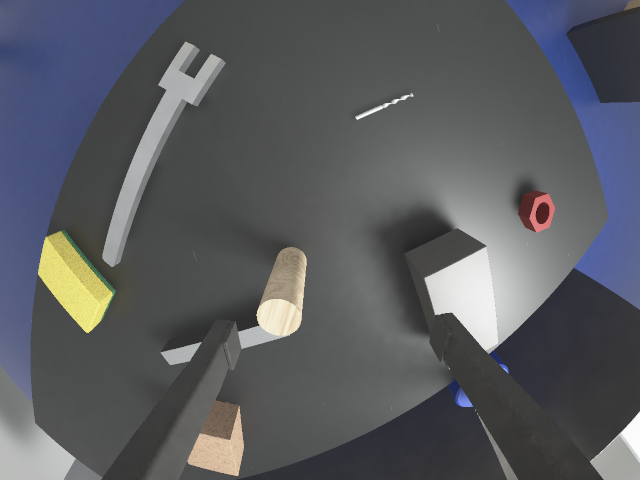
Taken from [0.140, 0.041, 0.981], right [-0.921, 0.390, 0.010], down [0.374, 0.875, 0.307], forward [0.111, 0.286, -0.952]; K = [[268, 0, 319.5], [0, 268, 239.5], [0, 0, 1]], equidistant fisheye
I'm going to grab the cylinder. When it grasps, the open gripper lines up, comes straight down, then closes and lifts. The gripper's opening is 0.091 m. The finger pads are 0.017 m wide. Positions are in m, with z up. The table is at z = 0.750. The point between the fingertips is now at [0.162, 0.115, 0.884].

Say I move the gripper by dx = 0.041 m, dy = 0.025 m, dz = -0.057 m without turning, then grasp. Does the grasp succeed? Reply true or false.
false

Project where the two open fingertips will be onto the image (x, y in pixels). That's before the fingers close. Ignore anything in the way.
[230, 327] and [355, 327]

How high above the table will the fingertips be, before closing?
0.077 m

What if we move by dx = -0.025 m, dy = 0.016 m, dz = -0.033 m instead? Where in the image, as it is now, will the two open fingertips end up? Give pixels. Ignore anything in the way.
[304, 308] and [453, 300]

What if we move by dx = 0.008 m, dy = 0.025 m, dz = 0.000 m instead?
[251, 374] and [425, 367]
